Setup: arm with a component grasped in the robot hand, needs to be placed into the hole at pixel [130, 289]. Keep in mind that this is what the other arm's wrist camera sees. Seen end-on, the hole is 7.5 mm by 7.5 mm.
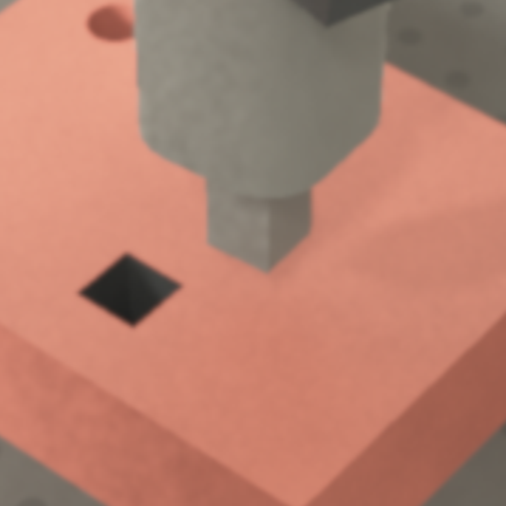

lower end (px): (258, 240)
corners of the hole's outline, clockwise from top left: (75, 293), (126, 251), (184, 285), (133, 329)
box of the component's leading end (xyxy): [206, 206, 311, 276]
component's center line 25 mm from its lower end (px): (261, 20)
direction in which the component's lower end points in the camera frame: [-0.02, 0.66, 0.75]
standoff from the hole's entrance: 6.0 mm
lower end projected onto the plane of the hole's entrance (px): (259, 285)
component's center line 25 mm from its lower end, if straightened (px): (257, 30)
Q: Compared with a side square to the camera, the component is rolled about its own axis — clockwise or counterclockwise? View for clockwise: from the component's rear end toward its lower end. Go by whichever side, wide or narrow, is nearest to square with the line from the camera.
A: clockwise
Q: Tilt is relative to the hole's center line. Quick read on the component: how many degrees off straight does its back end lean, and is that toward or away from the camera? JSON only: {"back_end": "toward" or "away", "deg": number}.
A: {"back_end": "away", "deg": 3}
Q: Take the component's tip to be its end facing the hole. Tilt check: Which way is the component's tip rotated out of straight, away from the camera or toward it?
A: The tip is rotated 3° toward the camera.
